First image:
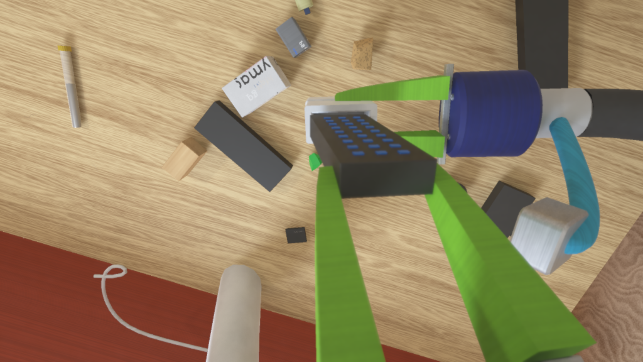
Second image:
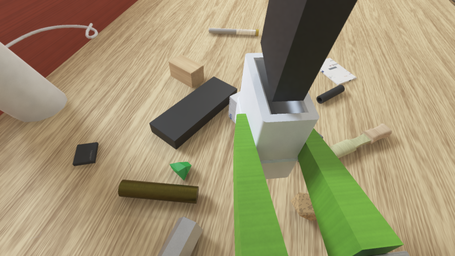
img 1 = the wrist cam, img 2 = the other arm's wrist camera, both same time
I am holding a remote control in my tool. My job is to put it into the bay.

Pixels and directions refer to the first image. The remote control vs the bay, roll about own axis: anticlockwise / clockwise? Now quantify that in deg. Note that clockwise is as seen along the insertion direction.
Clockwise, 2 degrees
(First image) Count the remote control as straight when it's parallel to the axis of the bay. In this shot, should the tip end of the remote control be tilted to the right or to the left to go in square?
It should be tilted to the right.
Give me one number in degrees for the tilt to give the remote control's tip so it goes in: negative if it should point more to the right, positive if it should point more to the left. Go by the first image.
-8°
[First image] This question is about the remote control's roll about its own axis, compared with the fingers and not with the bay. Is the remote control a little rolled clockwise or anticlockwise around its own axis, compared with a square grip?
Clockwise
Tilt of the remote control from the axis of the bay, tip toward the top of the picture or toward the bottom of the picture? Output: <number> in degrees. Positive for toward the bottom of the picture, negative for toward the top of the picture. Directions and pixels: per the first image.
-2
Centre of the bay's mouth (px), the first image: (341, 124)
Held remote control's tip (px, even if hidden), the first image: (337, 125)
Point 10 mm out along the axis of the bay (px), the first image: (341, 126)
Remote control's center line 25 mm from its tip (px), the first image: (343, 131)
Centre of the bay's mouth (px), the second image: (278, 82)
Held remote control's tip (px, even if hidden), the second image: (280, 70)
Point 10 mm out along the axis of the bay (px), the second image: (282, 68)
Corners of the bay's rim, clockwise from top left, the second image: (255, 58), (283, 58), (305, 111), (271, 112)
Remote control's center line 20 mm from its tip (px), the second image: (289, 42)
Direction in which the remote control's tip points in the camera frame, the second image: [-0.04, 0.49, 0.87]
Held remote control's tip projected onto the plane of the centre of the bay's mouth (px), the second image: (277, 78)
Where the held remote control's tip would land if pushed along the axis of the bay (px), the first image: (337, 123)
